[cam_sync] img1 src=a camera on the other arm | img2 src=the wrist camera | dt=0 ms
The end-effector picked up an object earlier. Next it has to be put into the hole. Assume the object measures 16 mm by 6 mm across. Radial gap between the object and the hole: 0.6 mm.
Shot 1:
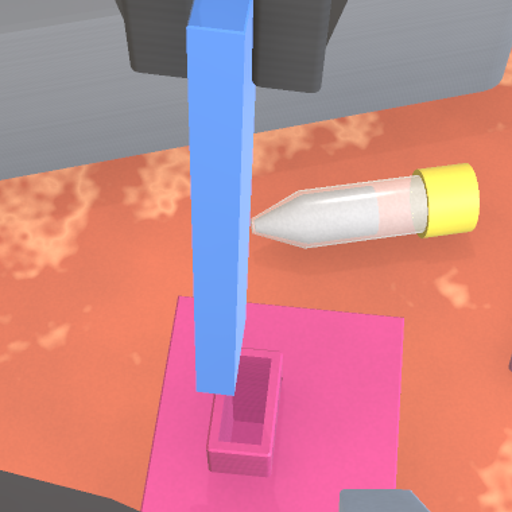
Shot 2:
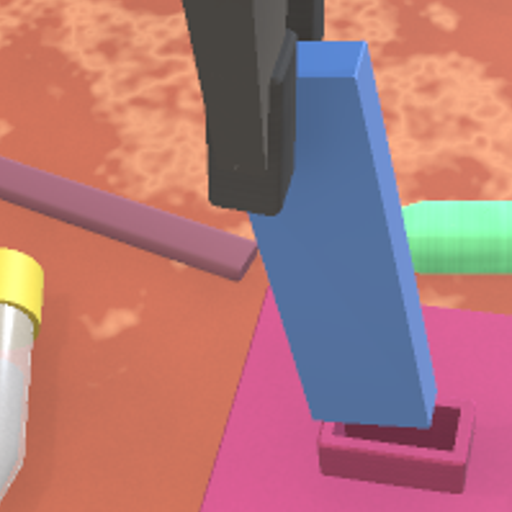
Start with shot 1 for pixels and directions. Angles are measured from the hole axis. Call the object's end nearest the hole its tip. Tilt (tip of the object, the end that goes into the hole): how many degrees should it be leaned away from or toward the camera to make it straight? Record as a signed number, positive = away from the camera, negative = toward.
7.1°

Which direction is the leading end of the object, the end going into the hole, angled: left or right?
left

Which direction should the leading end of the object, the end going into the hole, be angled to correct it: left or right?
right

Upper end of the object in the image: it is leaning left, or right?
right

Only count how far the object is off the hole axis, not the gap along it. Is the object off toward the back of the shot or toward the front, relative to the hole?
Toward the back

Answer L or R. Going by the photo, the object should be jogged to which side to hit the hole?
R

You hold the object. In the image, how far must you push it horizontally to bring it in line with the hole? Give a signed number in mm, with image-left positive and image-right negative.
-3.7 mm

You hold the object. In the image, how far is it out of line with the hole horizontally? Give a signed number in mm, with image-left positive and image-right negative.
+3.7 mm
